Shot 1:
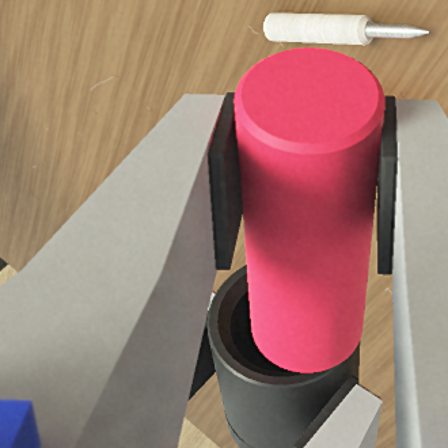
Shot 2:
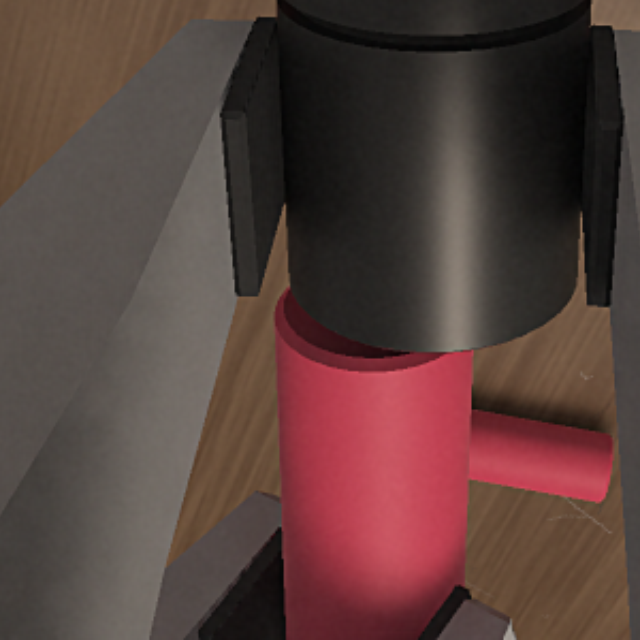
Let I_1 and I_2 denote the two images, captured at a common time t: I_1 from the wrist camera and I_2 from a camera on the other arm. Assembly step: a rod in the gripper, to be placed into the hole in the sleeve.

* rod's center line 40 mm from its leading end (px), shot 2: (375, 619)
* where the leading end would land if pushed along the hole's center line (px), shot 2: (374, 274)
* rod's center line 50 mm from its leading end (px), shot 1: (309, 116)
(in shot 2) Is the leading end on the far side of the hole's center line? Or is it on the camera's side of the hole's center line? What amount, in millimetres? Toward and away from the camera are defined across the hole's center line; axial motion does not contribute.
0.0 mm
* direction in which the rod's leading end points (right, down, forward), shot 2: [0.03, -0.90, -0.44]
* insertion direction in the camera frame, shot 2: [0.02, -0.91, -0.42]
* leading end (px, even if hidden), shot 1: (307, 325)
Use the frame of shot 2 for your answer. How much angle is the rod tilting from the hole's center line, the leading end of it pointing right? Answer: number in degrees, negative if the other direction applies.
1
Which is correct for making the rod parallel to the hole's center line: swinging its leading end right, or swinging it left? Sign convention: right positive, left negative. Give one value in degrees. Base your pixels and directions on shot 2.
-1
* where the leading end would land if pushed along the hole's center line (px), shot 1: (307, 334)
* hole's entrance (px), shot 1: (284, 316)
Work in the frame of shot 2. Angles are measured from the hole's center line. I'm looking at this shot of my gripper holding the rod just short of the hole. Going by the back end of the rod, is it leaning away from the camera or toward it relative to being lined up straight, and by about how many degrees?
Away from the camera, 2°
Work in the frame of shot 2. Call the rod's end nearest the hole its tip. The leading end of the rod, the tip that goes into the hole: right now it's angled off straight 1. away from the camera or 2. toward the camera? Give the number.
2
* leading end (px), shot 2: (374, 303)
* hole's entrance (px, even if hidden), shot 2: (433, 273)
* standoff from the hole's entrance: 3.1 mm
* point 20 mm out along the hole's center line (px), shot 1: (278, 249)
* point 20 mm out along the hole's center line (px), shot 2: (433, 448)
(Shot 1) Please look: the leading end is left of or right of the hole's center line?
right
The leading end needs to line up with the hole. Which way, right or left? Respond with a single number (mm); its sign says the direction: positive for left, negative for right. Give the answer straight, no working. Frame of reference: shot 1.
3.9
